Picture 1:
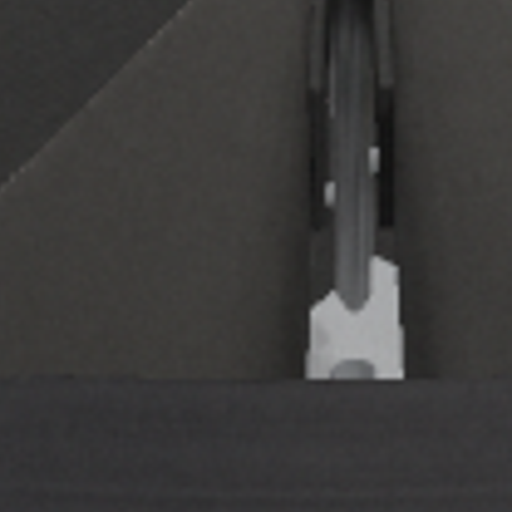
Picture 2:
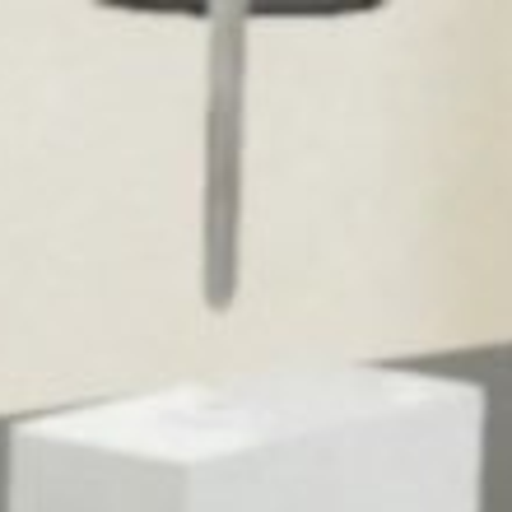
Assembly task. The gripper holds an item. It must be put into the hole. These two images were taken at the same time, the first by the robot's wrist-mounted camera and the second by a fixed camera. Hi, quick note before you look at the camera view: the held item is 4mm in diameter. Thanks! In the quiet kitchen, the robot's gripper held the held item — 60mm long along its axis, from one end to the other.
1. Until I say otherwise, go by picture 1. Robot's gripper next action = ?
It's lined up and straight, so guide it straight in.
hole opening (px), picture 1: [354, 374]
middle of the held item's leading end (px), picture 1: [354, 306]
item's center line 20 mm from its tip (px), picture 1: [352, 161]
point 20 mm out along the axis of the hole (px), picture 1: [351, 242]
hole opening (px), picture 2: [217, 406]
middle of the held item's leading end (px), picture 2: [218, 311]
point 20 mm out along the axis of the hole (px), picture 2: [223, 218]
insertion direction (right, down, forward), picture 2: [-0.02, 0.94, 0.35]
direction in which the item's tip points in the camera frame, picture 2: [-0.02, 0.94, 0.35]
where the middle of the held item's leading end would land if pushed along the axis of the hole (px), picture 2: [215, 407]
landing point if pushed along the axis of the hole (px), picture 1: [355, 371]
